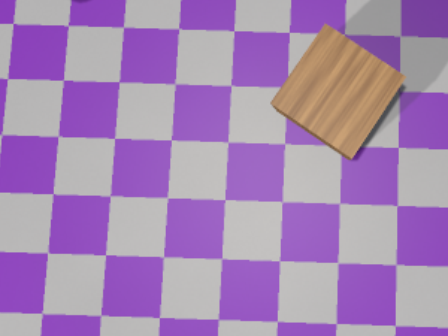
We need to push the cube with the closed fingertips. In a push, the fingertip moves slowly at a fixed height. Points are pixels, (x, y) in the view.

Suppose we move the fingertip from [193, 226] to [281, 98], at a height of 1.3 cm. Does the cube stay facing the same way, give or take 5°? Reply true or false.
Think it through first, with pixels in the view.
In the view, it goes mostly up.
The center of mass is at [338, 95].
The push's line passes left of the center of mass.
Pushing up, left of the center of mass, turns it clockwise.
Answer: false
